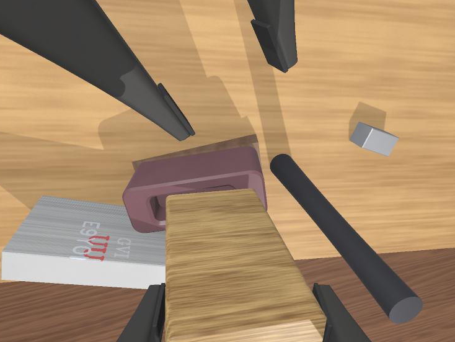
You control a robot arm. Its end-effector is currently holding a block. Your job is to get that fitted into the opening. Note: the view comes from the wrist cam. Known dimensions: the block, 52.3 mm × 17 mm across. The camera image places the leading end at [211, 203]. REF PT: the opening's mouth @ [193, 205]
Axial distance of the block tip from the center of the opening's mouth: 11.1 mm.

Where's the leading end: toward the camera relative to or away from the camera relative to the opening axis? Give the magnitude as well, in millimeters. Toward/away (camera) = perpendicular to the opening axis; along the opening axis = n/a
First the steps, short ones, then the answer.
Leading end at [211, 203], opening at [193, 205]
Gap along the axis ≈ 11.1 mm
Pushed straight in, it lands at [212, 193]
Its miss has a component of 13.9 px toward the camera
Scale that way ≈ 1.35 px/mm
Offset = 13.9 / 1.35 = 10.3 mm
Answer: Toward, 10.3 mm
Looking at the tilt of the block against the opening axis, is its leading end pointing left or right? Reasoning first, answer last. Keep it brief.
Leading end at [211, 203]
50 mm back along its center line: [227, 264]
If it were straight, that would be at [208, 269]
The difference has a component of 18.7 px right
At about 2.3 px/mm, that's 18.7 / 2.3 = 8.1 mm
Its back end leans asin(8.1 / 50) = 9° that way, so its leading end points left
Answer: Left
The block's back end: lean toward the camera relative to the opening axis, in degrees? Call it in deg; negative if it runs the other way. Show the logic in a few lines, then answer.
Leading end at [211, 203]
50 mm back along its center line: [227, 264]
If it were straight, that would be at [208, 269]
The difference has a component of 5.5 px toward the camera
At about 1.74 px/mm, that's 5.5 / 1.74 = 3.2 mm
Its back end leans asin(3.2 / 50) = 4° that way, so its leading end points away from the camera
Answer: 4
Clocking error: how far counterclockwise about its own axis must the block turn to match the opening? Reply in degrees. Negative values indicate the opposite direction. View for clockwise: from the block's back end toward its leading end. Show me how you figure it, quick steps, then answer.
Across its leading end, its midline runs from [167, 207] to [253, 200]
Matched to the opening, that would run from [168, 214] to [253, 193]
So it's rolled about 10° clockwise
Answer: 10
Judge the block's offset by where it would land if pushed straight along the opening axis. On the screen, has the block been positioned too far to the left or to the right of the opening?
It has been positioned too far to the right.
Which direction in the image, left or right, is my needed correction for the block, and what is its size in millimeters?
Left, 11.1 mm
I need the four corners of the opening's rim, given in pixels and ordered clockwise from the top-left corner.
[147, 199], [233, 186], [237, 212], [155, 223]
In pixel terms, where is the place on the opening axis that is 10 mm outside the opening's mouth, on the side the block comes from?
[191, 215]
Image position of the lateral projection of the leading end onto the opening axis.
[191, 216]
